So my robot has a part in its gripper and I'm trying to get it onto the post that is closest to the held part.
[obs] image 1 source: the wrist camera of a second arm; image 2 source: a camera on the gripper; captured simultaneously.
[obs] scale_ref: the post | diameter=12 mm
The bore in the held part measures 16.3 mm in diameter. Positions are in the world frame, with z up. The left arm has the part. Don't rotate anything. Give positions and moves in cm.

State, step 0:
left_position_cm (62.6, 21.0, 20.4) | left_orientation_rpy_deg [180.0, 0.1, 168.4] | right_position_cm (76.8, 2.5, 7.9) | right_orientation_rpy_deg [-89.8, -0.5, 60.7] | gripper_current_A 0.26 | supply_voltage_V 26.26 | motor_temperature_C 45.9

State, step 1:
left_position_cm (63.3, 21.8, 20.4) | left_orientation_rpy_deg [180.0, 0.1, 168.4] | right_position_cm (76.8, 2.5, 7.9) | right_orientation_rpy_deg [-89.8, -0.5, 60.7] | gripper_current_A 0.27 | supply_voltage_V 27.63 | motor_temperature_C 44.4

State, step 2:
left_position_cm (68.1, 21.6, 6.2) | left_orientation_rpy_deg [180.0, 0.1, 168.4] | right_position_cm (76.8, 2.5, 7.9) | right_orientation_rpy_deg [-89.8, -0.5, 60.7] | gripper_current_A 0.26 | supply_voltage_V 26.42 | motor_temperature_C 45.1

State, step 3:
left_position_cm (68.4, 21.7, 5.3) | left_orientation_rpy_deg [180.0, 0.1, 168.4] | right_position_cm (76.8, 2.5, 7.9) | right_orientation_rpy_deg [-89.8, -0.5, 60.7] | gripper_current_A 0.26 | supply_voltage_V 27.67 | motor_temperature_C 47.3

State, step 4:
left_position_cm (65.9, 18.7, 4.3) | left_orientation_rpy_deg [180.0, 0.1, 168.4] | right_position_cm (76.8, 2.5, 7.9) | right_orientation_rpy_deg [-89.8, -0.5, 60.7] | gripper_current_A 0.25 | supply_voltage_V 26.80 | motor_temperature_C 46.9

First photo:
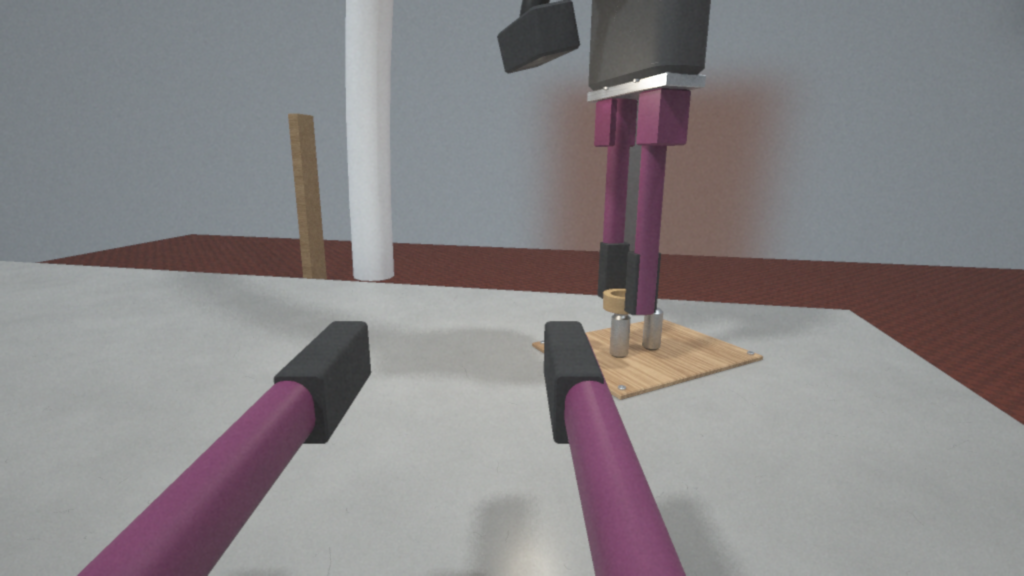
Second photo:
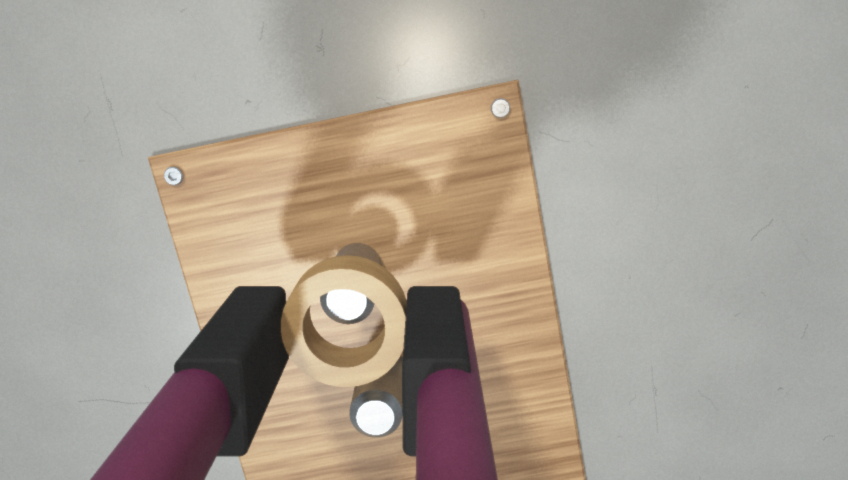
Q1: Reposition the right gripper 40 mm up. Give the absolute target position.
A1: (76.8, 2.5, 11.9)

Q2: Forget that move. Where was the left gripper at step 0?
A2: (62.6, 21.0, 20.4)

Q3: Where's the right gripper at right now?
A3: (76.8, 2.5, 7.9)
